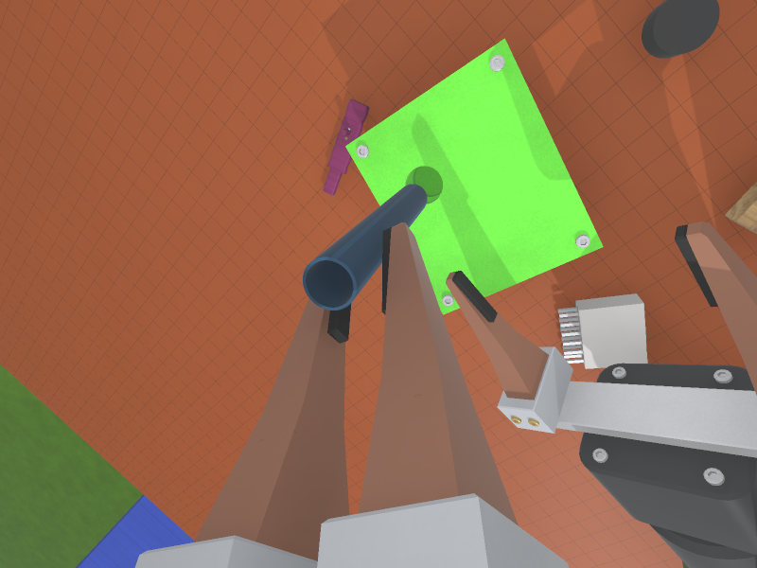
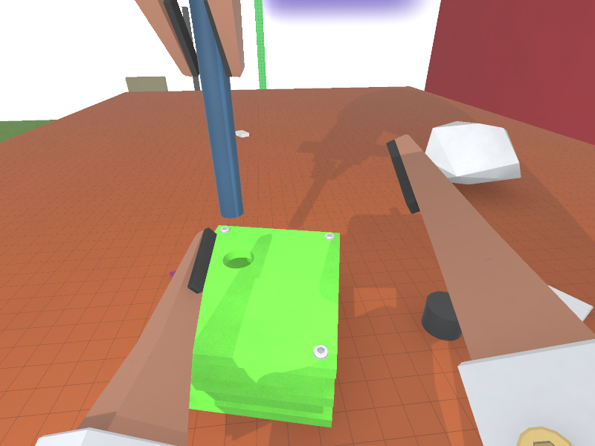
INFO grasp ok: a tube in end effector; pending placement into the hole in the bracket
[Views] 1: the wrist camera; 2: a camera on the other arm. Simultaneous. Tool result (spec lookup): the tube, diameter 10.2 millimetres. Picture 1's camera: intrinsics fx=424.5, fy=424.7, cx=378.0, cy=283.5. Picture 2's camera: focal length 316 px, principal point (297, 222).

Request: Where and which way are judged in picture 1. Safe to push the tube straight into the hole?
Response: Yes. It's lined up and straight, so slide it straight in.
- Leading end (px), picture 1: (412, 198)
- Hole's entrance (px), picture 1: (424, 185)
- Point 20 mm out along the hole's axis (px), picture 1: (414, 194)
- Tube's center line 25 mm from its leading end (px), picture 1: (397, 215)
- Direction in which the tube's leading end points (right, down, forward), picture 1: [0.26, -0.37, 0.89]
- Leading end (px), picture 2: (232, 212)
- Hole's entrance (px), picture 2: (238, 258)
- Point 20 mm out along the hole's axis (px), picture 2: (234, 223)
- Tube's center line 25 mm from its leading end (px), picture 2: (225, 157)
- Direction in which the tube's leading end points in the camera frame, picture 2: [0.01, 0.86, 0.51]
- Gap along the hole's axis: 25.7 mm
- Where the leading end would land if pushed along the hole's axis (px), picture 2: (237, 259)
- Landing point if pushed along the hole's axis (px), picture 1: (424, 186)

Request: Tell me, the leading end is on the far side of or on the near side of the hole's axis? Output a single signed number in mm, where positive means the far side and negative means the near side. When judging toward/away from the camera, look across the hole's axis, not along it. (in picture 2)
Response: -0.6
